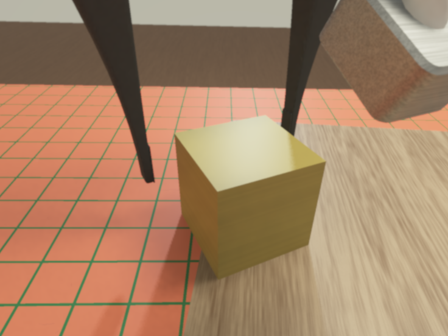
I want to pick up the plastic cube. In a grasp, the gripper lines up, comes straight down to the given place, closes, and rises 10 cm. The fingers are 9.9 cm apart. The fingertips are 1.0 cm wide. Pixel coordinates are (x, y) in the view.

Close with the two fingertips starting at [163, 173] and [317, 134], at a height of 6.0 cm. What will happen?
It's held firmly, and lifts cleanly.
